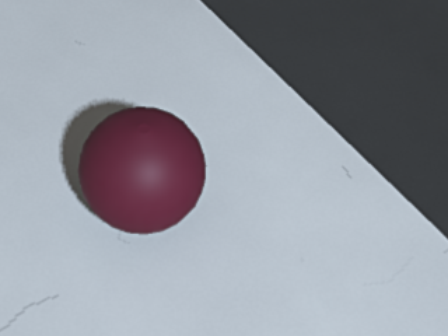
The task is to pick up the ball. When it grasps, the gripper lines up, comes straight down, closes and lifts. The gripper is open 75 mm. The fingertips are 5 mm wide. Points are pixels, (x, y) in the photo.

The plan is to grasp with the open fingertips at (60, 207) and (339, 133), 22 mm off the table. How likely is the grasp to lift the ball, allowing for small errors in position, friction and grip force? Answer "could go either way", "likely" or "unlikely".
unlikely
